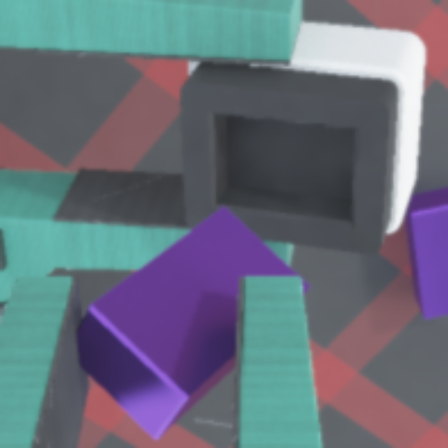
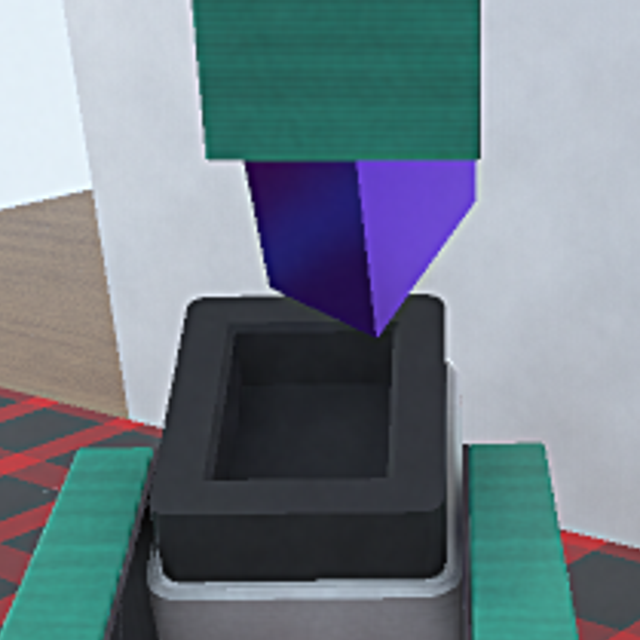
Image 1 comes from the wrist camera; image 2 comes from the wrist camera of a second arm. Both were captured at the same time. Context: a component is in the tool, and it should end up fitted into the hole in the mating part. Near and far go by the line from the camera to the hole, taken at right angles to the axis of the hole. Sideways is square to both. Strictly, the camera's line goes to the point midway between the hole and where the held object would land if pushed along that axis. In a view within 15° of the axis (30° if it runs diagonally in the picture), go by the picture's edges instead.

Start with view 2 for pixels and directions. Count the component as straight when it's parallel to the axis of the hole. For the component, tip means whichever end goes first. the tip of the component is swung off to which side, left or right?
right

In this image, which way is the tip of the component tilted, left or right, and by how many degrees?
Right, 2 degrees

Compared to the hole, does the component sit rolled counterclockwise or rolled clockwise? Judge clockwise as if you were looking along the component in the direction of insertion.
Clockwise

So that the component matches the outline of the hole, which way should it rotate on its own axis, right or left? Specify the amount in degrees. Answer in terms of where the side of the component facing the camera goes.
Right, 30°

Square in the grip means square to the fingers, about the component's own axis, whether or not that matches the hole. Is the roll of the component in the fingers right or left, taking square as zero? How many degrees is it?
Left, 31°

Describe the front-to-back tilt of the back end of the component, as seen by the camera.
Leaning toward the camera

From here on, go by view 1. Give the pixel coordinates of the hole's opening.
(282, 170)

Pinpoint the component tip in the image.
(253, 266)

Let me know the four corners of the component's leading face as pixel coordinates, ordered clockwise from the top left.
(227, 208), (308, 284), (278, 322), (200, 249)

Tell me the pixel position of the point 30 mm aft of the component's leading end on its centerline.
(124, 373)

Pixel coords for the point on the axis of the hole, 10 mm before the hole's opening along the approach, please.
(265, 201)

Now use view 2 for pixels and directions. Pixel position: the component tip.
(375, 246)

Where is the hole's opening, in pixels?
(307, 396)

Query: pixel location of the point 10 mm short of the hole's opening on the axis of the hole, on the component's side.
(298, 307)

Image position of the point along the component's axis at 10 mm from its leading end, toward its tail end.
(366, 167)

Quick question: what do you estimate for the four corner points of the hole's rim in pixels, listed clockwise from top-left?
(234, 326), (393, 325), (387, 473), (211, 475)

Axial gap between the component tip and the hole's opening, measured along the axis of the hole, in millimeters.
16.4 mm

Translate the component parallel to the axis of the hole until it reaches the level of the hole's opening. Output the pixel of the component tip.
(383, 396)

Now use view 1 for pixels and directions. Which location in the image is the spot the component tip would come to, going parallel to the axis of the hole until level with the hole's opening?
(281, 211)
